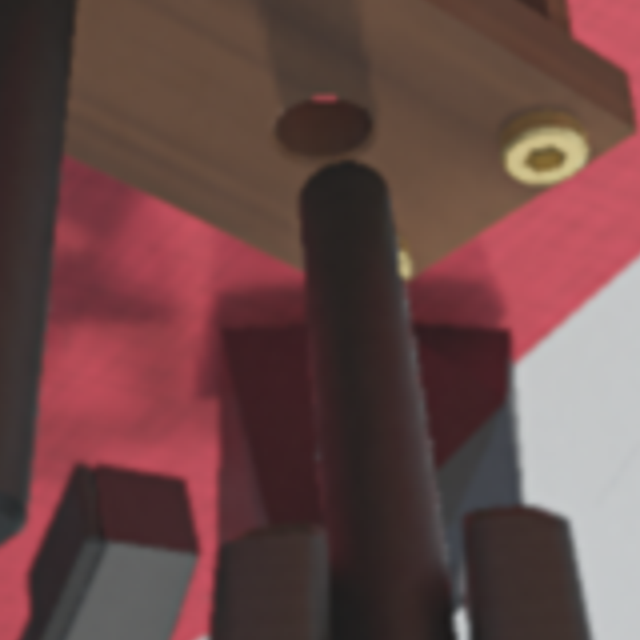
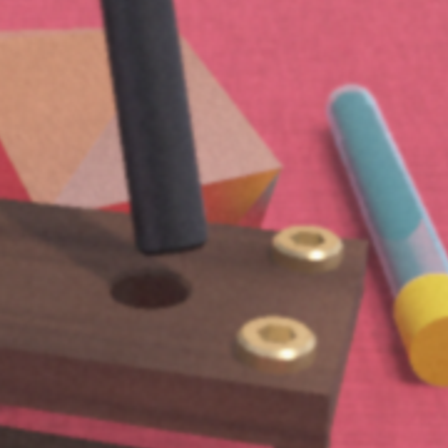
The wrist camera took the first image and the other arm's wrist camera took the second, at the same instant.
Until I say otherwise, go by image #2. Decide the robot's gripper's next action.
Tilt the held part's rear end 9° right and 20° closer to the camera, pivoting on its tip. Shift the held part 0.2 cm left and 0.1 cm farther from the camera. Then guide it straight in.
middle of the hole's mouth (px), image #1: (323, 133)
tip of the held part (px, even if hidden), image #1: (343, 196)
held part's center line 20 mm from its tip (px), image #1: (362, 358)
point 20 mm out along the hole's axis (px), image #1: (329, 364)
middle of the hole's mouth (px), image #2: (149, 288)
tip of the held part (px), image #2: (173, 251)
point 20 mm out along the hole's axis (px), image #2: (152, 96)
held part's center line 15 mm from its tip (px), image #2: (150, 95)
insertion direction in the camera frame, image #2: [0.02, 0.92, 0.39]
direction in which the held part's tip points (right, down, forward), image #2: [0.15, 0.99, 0.04]
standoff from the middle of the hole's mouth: 0.5 cm
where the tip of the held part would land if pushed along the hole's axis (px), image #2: (172, 293)
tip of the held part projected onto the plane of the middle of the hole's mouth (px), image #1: (342, 147)
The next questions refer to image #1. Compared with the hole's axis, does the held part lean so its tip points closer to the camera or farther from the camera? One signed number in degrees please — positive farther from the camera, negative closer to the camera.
22
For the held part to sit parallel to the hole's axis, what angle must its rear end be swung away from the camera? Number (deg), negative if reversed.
22
